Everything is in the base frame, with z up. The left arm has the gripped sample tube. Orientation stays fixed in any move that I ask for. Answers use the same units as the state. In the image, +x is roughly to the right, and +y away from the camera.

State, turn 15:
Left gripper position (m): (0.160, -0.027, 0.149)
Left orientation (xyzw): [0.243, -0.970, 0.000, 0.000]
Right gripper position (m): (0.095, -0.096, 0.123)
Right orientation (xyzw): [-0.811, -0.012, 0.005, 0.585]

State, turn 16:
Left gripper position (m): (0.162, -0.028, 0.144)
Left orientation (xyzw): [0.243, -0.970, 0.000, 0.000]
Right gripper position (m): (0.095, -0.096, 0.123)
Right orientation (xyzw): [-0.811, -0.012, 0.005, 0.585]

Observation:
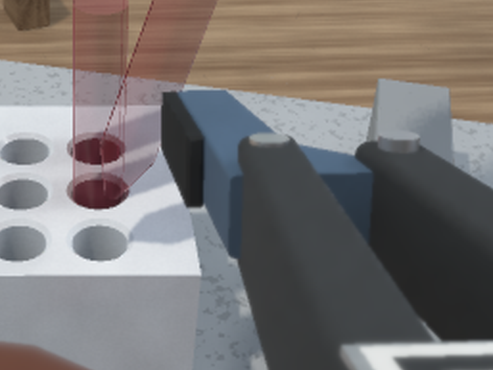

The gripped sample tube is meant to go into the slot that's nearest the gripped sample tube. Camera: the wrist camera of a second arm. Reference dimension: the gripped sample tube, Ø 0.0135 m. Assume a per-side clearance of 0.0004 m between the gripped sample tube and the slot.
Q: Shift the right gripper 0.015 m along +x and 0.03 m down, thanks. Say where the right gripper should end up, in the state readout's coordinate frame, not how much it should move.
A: (0.110, -0.096, 0.093)
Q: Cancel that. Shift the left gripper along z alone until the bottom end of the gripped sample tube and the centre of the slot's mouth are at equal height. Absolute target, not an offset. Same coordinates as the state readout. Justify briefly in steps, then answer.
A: Now at (0.162, -0.028, 0.144)
Move by (0.000, 0.000, -0.015)
x: 0.162 + 0.000 = 0.162
y: -0.028 + 0.000 = -0.028
z: 0.144 - 0.015 = 0.129
Final answer: (0.162, -0.028, 0.129)
